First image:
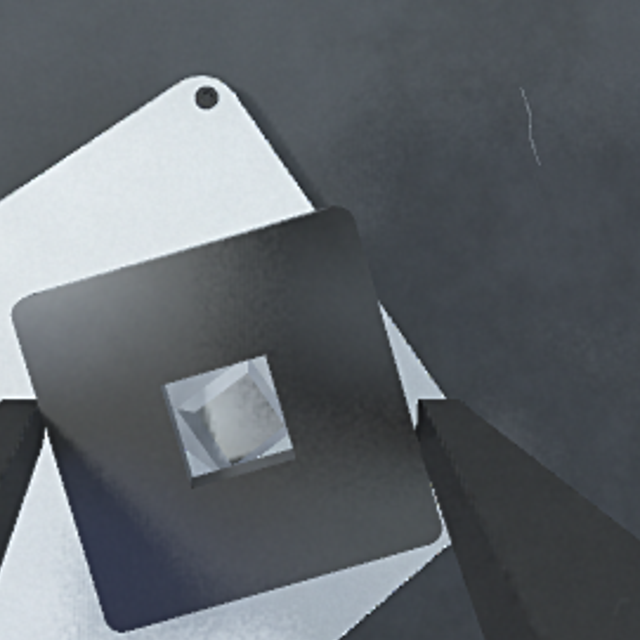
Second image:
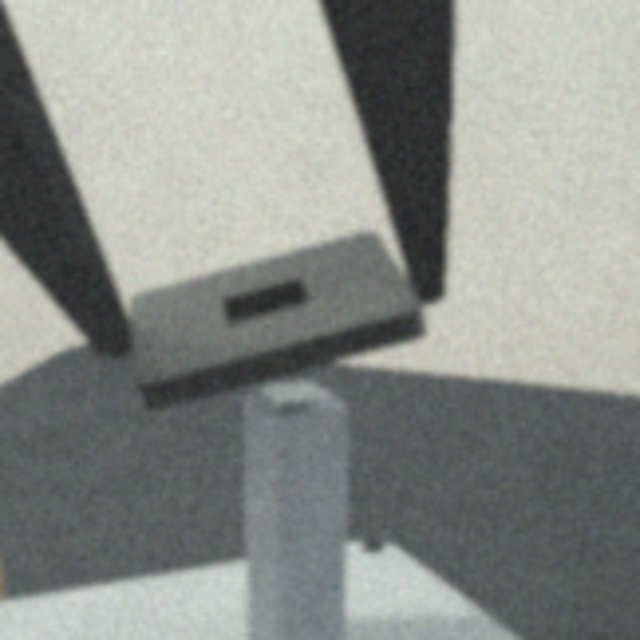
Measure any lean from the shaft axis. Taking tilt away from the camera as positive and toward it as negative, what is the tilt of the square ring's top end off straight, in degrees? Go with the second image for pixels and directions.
-6°
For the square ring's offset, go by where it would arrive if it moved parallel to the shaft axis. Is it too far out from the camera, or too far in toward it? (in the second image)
Too far out from the camera, 2.5 mm.
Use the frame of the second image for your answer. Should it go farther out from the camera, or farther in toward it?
Farther in toward the camera, 2.5 mm.
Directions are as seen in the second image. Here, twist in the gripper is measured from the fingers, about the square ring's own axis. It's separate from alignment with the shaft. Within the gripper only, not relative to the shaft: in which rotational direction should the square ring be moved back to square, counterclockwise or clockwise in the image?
Clockwise
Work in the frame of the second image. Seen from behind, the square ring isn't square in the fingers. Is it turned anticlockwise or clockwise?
anticlockwise
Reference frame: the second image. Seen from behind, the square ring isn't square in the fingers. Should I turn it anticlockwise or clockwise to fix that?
clockwise
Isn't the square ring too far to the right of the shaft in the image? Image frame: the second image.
No
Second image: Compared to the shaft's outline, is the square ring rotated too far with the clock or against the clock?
with
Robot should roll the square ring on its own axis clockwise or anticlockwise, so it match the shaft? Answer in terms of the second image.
anticlockwise
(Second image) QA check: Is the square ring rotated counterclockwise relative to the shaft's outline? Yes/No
No
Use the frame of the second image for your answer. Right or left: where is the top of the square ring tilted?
left
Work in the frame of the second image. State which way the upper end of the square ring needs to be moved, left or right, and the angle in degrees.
Right, 13 degrees
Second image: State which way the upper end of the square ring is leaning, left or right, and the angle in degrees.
Left, 13 degrees
